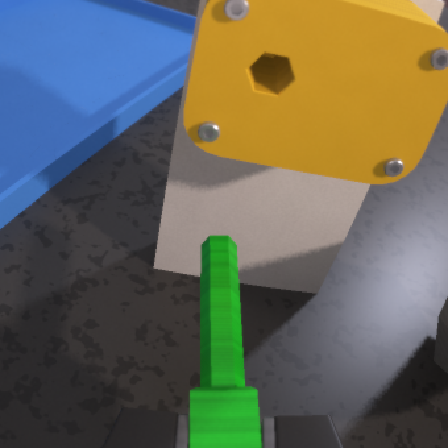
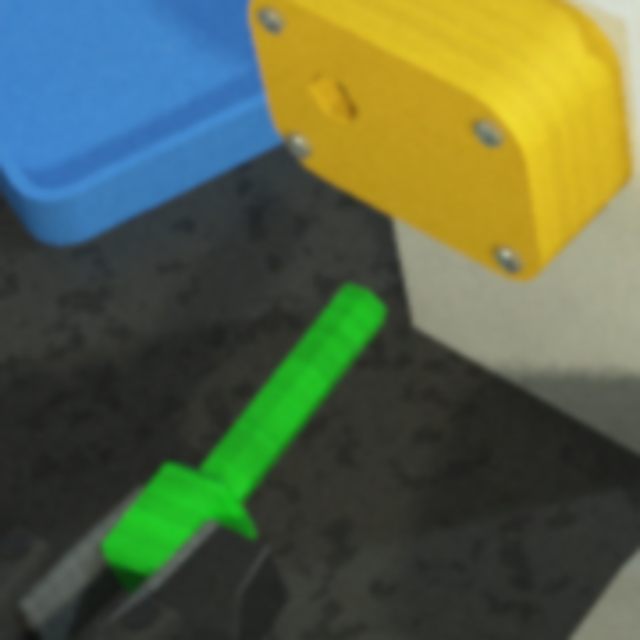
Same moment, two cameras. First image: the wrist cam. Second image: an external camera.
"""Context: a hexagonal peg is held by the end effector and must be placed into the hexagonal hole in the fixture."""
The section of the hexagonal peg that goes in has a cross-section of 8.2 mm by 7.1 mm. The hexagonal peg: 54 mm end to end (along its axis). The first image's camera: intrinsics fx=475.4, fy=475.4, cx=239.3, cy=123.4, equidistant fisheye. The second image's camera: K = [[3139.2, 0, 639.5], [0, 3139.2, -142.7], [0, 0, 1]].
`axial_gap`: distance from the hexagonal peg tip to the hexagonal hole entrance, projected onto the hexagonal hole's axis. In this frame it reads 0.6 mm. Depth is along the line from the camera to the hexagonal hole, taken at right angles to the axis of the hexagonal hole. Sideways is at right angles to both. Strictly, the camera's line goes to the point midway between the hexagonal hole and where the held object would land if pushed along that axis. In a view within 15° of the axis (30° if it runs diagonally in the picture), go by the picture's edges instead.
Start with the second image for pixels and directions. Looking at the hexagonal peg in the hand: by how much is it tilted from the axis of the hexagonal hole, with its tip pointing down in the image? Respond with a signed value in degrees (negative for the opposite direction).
-7

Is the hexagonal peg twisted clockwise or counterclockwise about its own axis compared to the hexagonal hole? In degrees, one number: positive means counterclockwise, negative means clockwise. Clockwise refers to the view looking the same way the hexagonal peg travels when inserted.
10

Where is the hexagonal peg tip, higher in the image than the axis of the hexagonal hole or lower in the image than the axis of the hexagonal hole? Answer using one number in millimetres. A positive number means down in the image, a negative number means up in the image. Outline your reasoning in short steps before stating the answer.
Tip at (366, 301), hexagonal hole at (333, 98)
Gap along the axis ≈ 0.6 mm
Pushed straight in, it lands at (368, 298)
Its miss has a component of 169.1 px down in the image
Scale that way ≈ 7.04 px/mm
Offset = 169.1 / 7.04 = 24.0 mm
=> 24.0

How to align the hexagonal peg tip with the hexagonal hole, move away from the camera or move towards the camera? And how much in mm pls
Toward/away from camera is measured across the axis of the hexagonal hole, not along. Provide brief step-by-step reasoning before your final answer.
The second image: tip at (366, 301), hexagonal hole at (333, 98)
The first image: tip at (218, 244), hexagonal hole at (271, 74)
Let g be the gap along the axis, d the offset away from the second image's camera, and s the offset downward in the second image
s ≈ 24.0 mm
In the second image it looks 16.5 mm out along the axis: 0.89 g + 0.46 d - 0.01 s = 16.5
In the first image it looks -15.5 mm across the axis (right is positive): -0.82 d + 0.57 s = -15.5
Solving: g = 0.4 mm, d = 35.6 mm
=> Towards, 35.6 mm

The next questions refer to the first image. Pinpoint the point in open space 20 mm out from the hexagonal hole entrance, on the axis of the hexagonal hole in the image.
(277, 132)

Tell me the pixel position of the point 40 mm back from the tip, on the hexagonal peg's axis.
(223, 412)

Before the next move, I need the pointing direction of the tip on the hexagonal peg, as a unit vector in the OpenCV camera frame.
[-0.05, -0.59, 0.80]

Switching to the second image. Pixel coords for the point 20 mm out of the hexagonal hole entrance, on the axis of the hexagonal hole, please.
(235, 189)

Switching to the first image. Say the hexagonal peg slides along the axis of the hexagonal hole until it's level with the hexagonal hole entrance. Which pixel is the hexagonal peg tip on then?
(219, 242)

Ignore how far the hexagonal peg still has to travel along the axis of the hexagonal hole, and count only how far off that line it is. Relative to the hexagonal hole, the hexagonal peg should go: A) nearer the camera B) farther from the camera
A

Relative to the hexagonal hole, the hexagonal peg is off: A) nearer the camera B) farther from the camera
B
